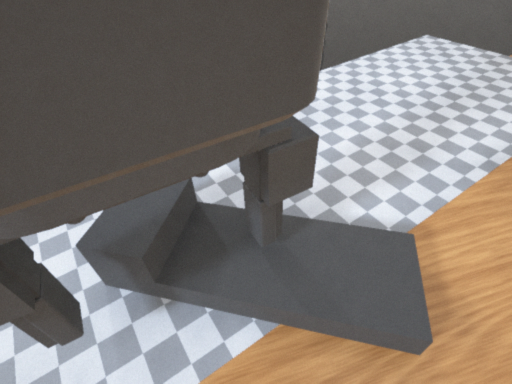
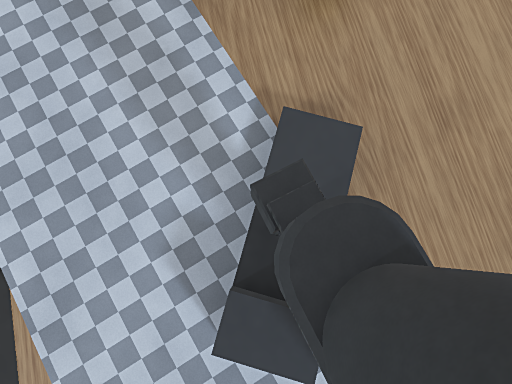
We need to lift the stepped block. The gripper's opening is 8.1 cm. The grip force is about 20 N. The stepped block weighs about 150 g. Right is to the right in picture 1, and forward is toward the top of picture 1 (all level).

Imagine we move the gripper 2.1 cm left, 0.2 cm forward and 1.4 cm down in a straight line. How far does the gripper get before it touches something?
About 1.2 cm
